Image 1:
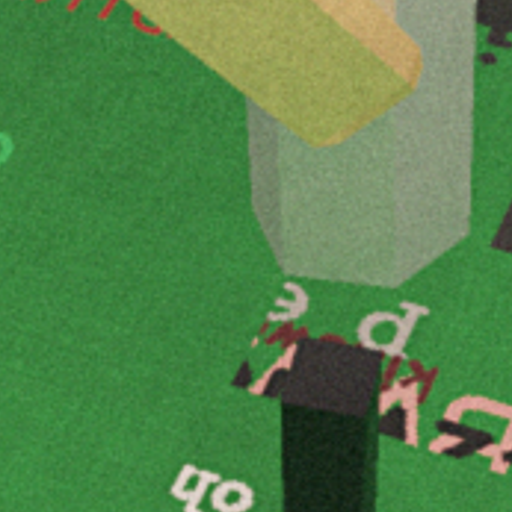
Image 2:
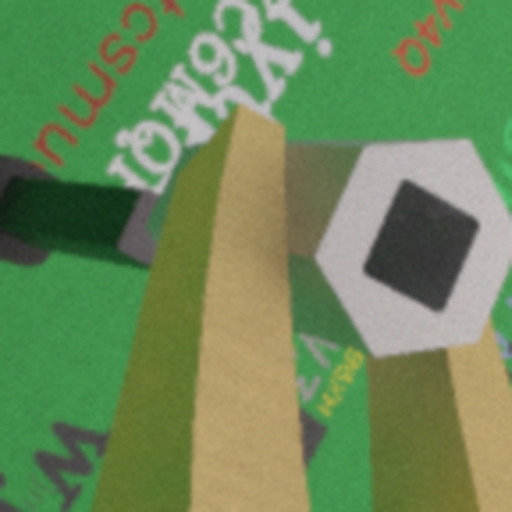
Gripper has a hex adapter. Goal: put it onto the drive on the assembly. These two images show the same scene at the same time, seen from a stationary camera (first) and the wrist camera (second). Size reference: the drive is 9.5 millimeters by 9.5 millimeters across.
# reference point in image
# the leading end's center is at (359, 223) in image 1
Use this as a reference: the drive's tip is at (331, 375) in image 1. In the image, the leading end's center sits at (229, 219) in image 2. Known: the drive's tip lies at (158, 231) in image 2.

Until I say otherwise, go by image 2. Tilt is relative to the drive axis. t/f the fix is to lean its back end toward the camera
false

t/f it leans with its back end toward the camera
true

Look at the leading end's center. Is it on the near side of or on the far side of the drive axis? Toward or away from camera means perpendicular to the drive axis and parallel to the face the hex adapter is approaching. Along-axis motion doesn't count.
Near side

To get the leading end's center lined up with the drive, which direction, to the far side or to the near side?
Far side

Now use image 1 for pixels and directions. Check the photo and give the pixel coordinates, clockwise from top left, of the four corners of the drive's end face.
(299, 335), (383, 350), (365, 417), (278, 401)

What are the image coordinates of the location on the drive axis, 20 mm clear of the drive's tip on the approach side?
(332, 254)

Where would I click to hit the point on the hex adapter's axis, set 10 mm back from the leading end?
(358, 144)

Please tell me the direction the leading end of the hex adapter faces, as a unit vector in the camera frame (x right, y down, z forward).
[0.07, 0.76, 0.65]

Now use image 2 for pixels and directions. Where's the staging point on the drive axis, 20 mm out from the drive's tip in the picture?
(231, 242)

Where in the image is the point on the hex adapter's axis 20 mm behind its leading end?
(294, 228)

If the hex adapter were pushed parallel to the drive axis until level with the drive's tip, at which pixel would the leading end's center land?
(148, 209)

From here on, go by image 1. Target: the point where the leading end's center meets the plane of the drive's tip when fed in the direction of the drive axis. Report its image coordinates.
(356, 359)

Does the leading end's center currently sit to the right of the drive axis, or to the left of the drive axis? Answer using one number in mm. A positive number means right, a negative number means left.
2.6

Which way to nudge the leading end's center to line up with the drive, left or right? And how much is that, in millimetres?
2.6 mm left
